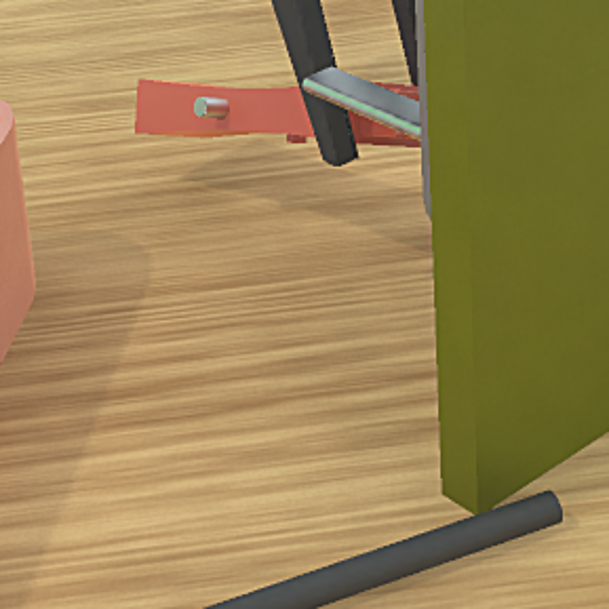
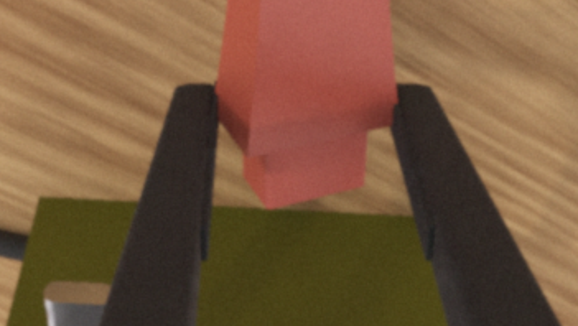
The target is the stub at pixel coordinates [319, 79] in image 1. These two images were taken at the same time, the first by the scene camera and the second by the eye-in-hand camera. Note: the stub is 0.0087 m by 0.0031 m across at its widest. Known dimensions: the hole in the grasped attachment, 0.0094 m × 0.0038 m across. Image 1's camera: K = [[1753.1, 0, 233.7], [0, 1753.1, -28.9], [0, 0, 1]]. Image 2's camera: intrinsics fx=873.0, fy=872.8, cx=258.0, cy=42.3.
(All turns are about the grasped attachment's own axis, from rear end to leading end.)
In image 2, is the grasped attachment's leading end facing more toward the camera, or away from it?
away
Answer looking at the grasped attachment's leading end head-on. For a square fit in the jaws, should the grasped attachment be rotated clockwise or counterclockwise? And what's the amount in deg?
23° counterclockwise
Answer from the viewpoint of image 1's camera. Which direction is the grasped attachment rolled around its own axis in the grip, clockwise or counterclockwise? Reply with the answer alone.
clockwise
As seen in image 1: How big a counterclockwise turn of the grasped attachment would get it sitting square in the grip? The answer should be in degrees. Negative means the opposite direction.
23
